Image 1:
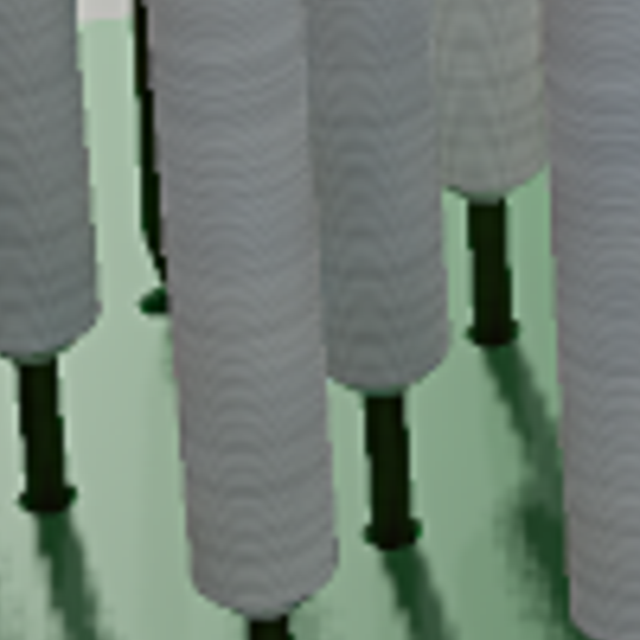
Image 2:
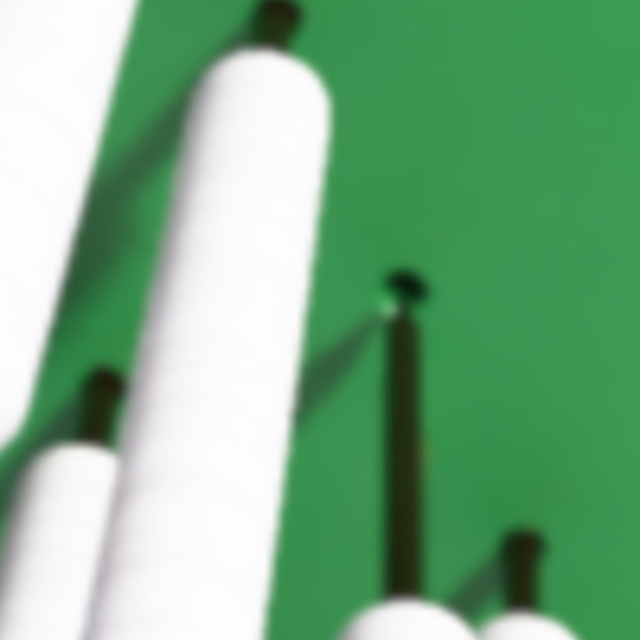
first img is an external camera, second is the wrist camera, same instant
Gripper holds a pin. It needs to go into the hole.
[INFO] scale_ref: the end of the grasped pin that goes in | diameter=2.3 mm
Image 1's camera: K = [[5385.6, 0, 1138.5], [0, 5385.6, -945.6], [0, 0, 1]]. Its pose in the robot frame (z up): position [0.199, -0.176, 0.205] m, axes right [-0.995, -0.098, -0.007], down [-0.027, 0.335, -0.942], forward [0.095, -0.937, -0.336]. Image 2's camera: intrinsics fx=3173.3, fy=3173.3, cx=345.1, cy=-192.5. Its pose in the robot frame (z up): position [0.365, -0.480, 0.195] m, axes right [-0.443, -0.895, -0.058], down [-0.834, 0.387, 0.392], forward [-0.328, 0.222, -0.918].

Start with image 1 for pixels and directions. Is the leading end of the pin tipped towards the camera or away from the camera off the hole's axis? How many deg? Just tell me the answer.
Towards, 2°
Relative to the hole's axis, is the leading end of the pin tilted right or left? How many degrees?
Left, 2°
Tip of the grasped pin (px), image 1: [165, 286]
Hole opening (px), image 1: [167, 302]
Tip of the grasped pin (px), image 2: [402, 301]
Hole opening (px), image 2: [403, 293]
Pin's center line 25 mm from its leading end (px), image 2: [404, 564]
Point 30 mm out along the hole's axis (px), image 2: [378, 617]
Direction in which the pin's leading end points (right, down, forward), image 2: [0.01, -0.39, 0.92]
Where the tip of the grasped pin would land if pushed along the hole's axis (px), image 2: [402, 292]
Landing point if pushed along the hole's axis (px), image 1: [166, 302]
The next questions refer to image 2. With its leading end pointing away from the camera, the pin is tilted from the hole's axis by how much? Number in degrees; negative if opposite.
+1
